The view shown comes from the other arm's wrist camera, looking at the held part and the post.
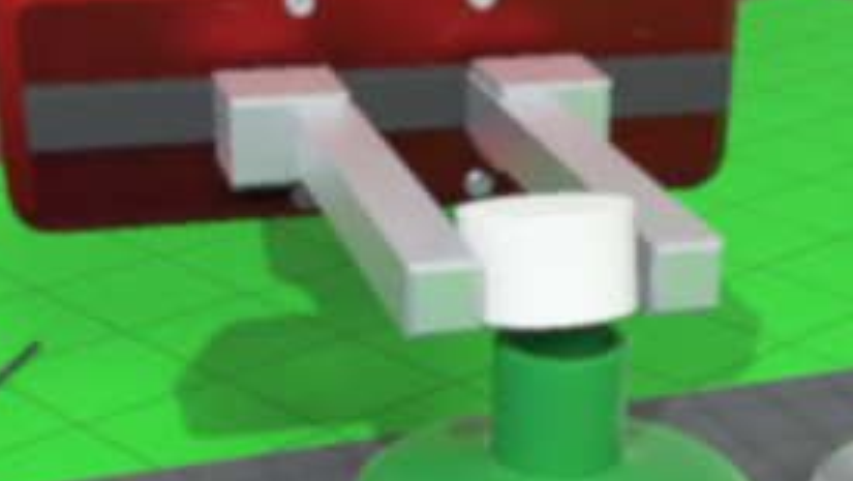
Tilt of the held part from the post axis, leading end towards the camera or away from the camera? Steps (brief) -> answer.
If it were straight, the held part would be seen about 69° from end-on
It's seen about 80° from end-on
Its back end leans 80 - 69 = 11° away from the camera, so its leading end points towards the camera
Answer: towards
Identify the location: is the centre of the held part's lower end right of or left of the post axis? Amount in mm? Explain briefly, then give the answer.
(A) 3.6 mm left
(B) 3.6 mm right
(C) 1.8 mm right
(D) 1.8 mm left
Leading end at [550, 310], post at [561, 337]
Gap along the axis ≈ 4.5 mm
Pushed straight on, it lands at [549, 339]
Its miss has a component of 12.1 px left
Scale that way ≈ 6.85 px/mm
Offset = 12.1 / 6.85 = 1.8 mm
Answer: D
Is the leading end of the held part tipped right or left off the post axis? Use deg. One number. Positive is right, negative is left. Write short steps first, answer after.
Leading end at [550, 310]
10 mm back along its center line: [546, 241]
If it were straight, that would be at [552, 244]
The difference has a component of 5.9 px left
At about 7.02 px/mm, that's 5.9 / 7.02 = 0.8 mm
Its back end leans asin(0.8 / 10) = 5° that way, so its leading end points right
Answer: 5
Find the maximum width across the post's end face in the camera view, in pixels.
131
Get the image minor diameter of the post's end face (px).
50
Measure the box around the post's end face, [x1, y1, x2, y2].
[495, 313, 626, 363]
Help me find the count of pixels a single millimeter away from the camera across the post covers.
2.6
